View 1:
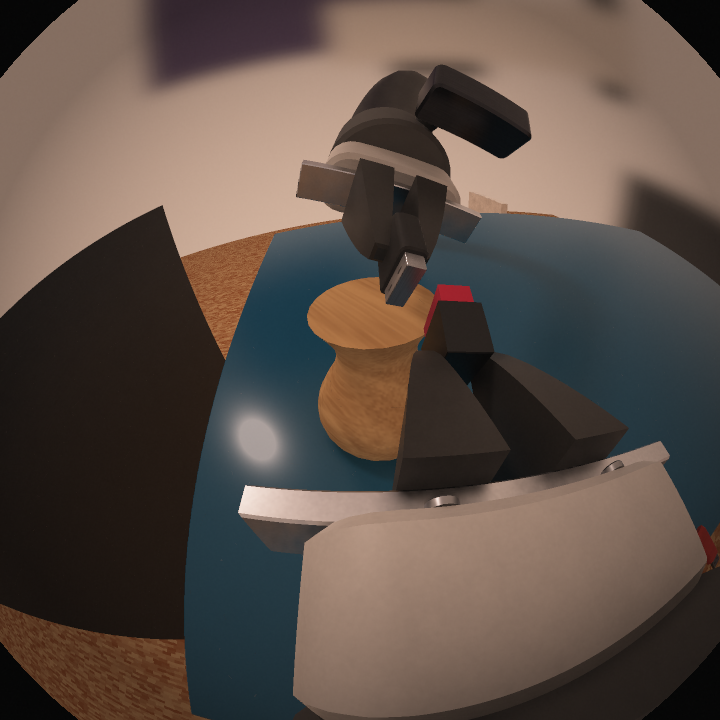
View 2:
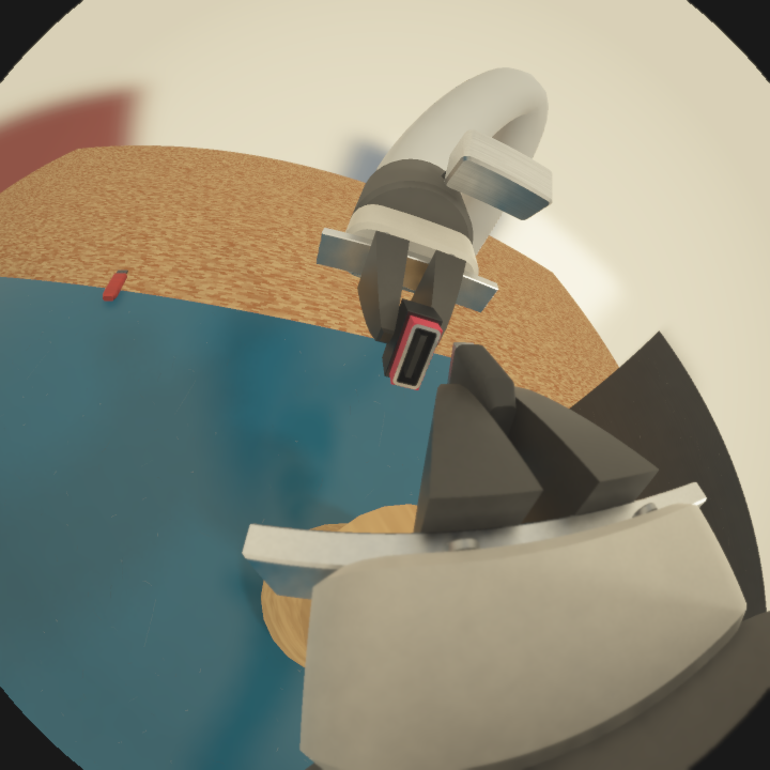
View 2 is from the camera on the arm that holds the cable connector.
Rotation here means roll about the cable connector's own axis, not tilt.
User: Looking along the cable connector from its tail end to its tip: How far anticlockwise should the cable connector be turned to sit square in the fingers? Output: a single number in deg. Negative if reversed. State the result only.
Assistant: 0
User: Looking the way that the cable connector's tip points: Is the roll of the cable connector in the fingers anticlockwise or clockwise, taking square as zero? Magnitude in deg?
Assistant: 0 degrees
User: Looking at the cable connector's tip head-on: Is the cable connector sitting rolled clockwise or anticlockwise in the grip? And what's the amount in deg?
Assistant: 0 degrees
